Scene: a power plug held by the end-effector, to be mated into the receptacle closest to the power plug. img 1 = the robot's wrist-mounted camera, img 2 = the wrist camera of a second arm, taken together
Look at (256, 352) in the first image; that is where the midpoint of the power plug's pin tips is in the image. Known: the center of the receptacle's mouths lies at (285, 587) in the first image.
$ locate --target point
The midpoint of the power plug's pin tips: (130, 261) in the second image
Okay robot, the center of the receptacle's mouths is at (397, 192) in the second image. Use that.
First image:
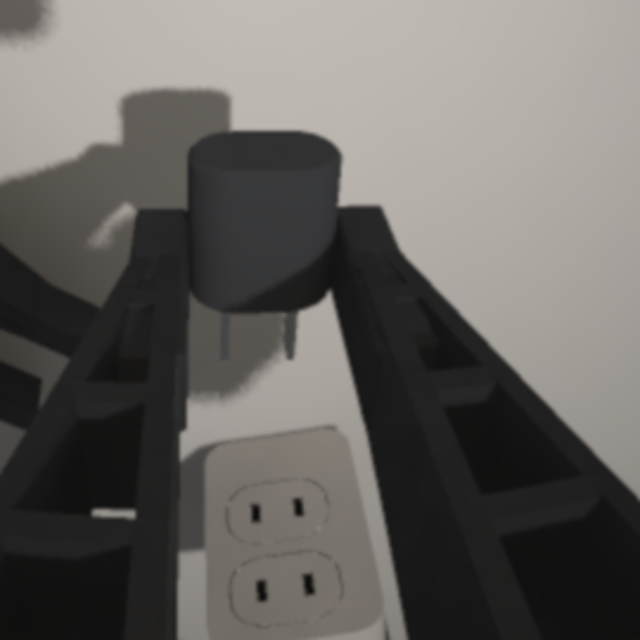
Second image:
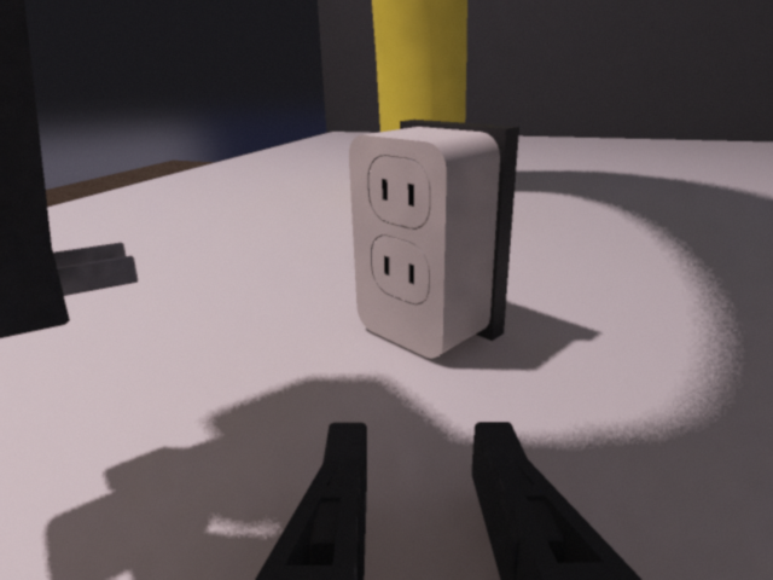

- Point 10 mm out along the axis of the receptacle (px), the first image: (281, 569)
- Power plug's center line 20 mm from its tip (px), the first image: (260, 272)
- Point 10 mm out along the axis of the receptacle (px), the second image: (376, 197)
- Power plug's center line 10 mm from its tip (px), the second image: (84, 269)
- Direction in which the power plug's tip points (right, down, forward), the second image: [0.82, -0.21, 0.53]
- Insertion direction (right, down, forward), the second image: [0.71, -0.30, 0.64]
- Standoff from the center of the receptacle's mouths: 0.0890 m
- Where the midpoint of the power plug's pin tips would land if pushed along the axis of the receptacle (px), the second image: (389, 194)
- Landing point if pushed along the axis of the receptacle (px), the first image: (300, 581)
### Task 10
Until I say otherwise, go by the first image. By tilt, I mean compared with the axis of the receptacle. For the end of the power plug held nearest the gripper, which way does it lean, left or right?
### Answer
right
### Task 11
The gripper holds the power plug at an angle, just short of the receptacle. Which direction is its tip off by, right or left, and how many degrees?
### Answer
Left, 10 degrees
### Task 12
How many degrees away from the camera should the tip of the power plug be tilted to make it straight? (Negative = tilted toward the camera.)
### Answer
-3°
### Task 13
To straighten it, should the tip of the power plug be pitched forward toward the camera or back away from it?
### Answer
The tip should be pitched forward toward the camera.
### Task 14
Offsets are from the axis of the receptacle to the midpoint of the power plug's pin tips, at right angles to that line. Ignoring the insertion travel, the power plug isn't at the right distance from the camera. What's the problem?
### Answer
It's too far from the camera.
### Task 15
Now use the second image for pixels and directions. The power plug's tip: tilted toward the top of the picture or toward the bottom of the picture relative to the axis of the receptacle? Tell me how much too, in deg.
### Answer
Down, 6°
